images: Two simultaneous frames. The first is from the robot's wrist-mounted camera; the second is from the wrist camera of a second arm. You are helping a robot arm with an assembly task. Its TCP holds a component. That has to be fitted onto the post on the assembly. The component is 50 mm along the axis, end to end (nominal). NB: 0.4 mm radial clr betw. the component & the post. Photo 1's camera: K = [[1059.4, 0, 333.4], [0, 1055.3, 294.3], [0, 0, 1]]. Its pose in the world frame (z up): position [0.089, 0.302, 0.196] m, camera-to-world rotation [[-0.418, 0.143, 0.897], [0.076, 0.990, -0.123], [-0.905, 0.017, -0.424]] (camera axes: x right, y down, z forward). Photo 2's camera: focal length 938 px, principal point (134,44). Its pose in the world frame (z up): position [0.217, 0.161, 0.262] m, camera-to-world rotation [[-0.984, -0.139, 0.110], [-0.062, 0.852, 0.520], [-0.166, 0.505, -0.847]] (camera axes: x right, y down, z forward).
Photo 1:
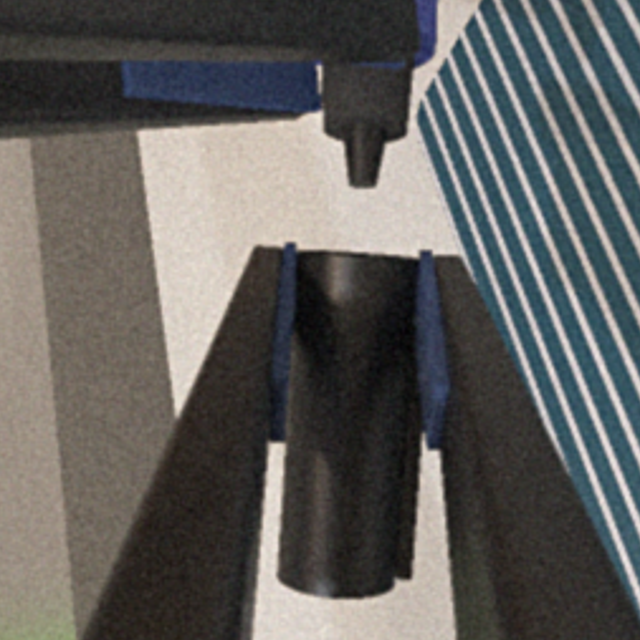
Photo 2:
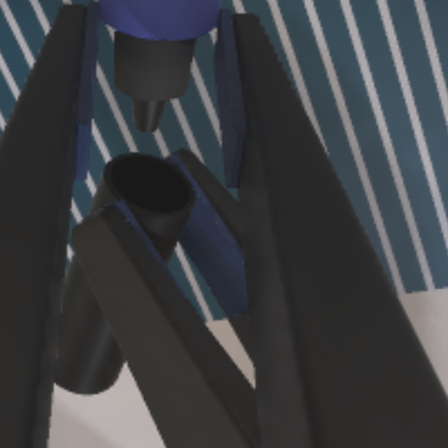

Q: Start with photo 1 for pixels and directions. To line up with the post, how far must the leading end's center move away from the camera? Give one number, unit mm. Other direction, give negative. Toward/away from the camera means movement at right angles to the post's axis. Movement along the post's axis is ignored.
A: 2
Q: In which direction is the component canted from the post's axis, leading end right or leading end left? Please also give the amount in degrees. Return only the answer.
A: 1° right
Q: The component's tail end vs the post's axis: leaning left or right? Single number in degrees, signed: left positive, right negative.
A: 1
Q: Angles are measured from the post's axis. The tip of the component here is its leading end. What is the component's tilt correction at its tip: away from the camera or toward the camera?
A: The tip needs 14° away from the camera.
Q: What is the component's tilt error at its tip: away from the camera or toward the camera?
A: The tip is off by 14° toward the camera.
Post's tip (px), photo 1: (362,185)
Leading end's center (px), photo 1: (358,253)
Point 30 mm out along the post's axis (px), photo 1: (354,377)
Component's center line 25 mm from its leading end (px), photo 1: (347,415)
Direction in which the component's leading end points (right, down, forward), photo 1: [0.07, -1.00, -0.07]
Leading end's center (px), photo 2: (150,183)
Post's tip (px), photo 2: (146,126)
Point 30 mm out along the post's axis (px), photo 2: (132,258)
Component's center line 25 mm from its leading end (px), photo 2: (113,275)
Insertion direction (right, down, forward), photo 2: [0.08, -0.91, -0.40]
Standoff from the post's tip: 11 mm
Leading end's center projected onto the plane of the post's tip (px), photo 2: (156,131)
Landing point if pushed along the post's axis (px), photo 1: (361,181)
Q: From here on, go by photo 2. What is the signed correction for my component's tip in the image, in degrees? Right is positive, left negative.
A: -13°
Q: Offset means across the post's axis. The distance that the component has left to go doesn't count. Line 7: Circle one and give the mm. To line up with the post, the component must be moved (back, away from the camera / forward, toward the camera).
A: Back, away from the camera, 1 mm
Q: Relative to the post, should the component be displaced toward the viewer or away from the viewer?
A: Away from the viewer
